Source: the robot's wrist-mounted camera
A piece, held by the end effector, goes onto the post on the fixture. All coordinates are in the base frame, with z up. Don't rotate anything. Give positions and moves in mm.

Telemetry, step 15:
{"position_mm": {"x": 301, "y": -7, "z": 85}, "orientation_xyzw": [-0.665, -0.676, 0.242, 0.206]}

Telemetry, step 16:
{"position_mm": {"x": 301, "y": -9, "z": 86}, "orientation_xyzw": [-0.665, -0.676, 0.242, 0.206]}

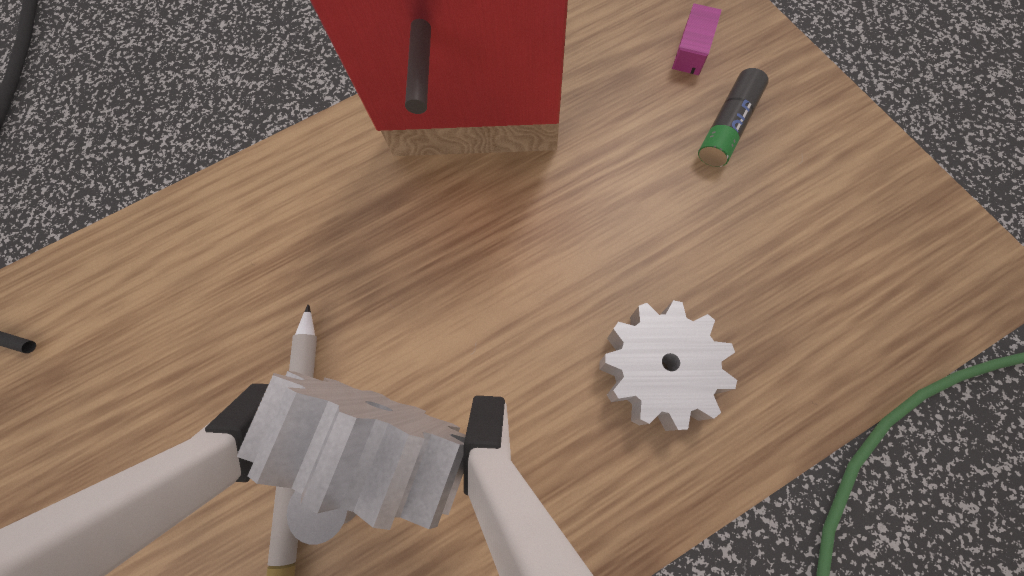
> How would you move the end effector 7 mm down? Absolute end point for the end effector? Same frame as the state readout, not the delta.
{"x": 301, "y": -9, "z": 79}
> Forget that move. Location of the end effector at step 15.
{"x": 301, "y": -7, "z": 85}
